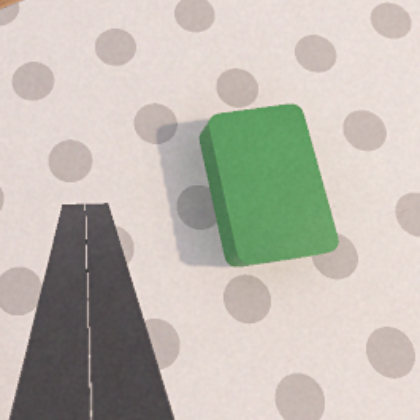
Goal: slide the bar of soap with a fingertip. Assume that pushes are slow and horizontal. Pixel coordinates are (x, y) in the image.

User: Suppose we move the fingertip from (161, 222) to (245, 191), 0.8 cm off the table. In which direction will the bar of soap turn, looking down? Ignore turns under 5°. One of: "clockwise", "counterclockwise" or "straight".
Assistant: straight
